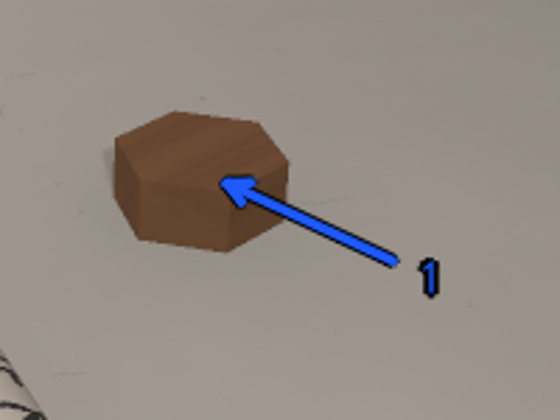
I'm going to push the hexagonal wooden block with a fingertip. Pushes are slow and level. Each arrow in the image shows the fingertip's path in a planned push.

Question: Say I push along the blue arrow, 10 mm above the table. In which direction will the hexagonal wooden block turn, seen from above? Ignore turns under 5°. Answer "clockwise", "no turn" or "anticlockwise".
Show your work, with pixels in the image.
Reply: The push goes from [393, 261] to [226, 183].
In the image, it goes mostly left.
The center of mass is at [199, 179]. Projected to the push's height, it's at [200, 170].
The push's line passes through the center of mass.
Pushing left, through the center of mass, slides it with almost no turn.
Answer: no turn
